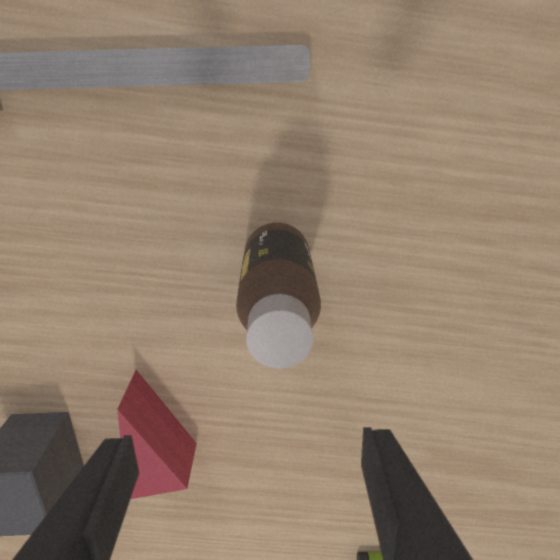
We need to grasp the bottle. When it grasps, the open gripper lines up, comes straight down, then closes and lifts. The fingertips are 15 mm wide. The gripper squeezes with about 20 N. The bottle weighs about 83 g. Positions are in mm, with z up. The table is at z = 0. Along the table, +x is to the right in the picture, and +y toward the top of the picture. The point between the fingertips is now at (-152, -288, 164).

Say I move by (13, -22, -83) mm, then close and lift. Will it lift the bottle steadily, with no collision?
No.

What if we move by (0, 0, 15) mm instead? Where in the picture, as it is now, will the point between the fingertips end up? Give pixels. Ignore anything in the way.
(246, 492)

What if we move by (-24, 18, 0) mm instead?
(163, 402)

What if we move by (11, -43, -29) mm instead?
(283, 478)
